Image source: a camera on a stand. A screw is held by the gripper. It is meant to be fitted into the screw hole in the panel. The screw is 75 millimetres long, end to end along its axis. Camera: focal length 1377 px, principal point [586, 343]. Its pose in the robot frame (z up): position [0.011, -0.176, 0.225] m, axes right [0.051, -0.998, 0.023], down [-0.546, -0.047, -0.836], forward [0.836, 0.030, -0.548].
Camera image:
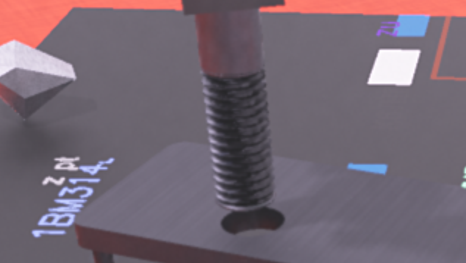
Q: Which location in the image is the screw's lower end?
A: [245, 199]

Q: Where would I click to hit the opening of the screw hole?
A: [252, 221]

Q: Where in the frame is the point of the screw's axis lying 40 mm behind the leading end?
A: [231, 52]

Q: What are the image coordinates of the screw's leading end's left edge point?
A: [217, 201]

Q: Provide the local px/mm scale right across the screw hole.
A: 3.9

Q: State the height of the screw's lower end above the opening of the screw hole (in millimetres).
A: 6.6 mm

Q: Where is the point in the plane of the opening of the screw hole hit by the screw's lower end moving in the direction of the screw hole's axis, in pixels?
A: [248, 221]

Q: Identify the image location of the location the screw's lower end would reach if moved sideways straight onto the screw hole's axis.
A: [250, 198]

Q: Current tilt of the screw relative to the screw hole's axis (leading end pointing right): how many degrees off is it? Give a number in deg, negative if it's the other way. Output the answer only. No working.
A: -1.4

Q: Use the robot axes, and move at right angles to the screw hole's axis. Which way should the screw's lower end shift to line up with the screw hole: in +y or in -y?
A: -y

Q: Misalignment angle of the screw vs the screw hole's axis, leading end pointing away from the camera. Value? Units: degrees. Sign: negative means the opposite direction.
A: -1.4

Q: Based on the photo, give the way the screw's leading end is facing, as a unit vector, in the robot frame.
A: [-0.03, 0.02, -1.00]

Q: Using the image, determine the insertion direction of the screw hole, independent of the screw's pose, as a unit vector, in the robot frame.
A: [0.00, 0.00, -1.00]
